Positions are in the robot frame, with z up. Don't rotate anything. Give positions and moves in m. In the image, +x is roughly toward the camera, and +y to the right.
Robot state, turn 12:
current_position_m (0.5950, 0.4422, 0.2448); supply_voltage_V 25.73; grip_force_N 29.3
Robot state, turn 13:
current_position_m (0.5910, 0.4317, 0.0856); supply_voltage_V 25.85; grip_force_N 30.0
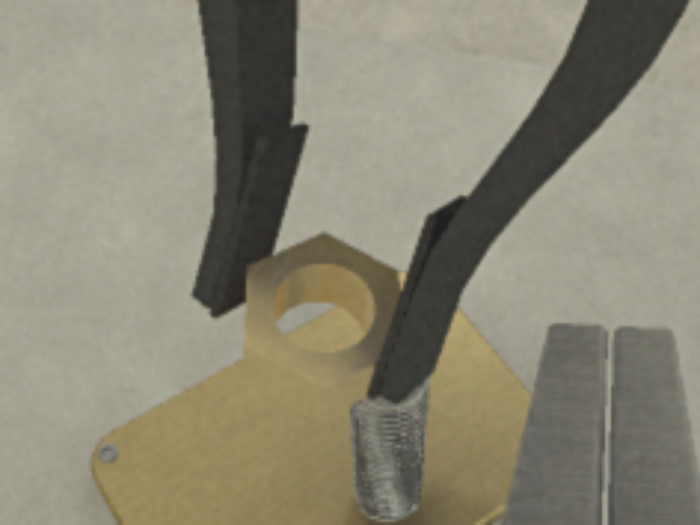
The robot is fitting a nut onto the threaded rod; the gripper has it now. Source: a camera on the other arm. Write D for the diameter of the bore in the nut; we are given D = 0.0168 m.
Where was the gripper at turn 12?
(0.5950, 0.4422, 0.2448)

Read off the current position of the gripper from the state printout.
(0.5910, 0.4317, 0.0856)

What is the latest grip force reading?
30.0 N
